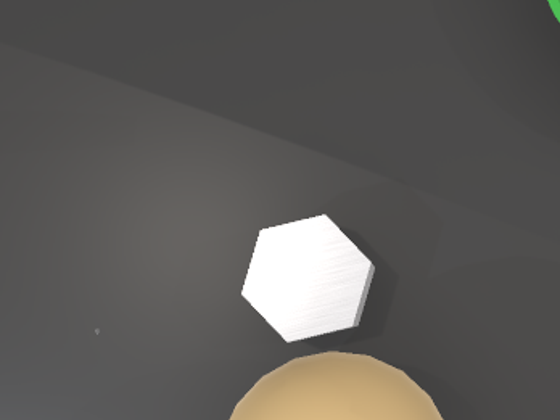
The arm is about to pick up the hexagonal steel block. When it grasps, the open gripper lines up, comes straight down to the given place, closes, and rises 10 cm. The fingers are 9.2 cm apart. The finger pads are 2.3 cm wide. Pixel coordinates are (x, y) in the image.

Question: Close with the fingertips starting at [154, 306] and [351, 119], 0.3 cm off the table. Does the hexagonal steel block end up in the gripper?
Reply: No
